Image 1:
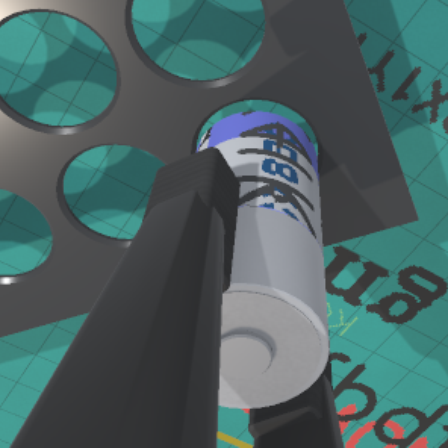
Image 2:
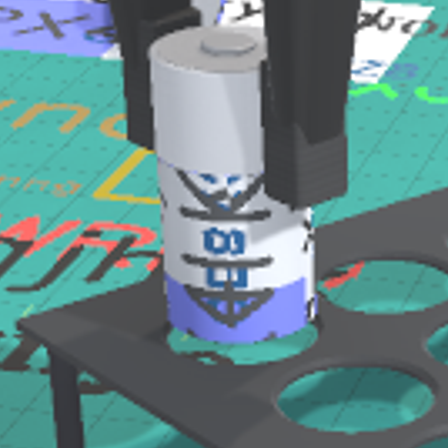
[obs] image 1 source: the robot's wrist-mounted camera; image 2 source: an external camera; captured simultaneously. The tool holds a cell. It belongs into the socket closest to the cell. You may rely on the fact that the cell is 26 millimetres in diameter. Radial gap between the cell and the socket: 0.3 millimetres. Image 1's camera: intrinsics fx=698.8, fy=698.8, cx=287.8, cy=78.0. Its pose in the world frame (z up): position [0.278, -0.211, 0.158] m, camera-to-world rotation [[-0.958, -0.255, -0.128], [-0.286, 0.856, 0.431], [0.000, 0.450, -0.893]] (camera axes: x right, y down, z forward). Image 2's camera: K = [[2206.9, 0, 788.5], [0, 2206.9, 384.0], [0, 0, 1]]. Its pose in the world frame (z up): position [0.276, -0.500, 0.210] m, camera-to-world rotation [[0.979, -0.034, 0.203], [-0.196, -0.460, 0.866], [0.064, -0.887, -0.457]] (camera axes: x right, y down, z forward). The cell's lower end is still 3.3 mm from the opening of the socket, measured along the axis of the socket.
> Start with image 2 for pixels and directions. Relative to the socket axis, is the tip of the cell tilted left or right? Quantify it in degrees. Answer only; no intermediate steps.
0.0°
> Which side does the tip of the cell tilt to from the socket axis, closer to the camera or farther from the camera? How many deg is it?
Closer, 0.1°
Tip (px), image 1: (256, 163)
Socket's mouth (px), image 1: (257, 155)
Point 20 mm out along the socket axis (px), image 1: (252, 213)
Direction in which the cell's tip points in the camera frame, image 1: [0.00, -0.45, 0.89]
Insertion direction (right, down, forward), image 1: [0.00, -0.45, 0.89]
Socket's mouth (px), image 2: (243, 328)
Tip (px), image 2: (242, 312)
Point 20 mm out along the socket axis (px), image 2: (237, 227)
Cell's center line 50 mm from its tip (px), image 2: (228, 47)
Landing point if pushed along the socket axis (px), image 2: (243, 329)
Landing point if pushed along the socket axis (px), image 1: (257, 154)
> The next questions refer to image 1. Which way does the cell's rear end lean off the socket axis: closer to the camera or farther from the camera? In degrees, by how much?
Farther, 0.1°
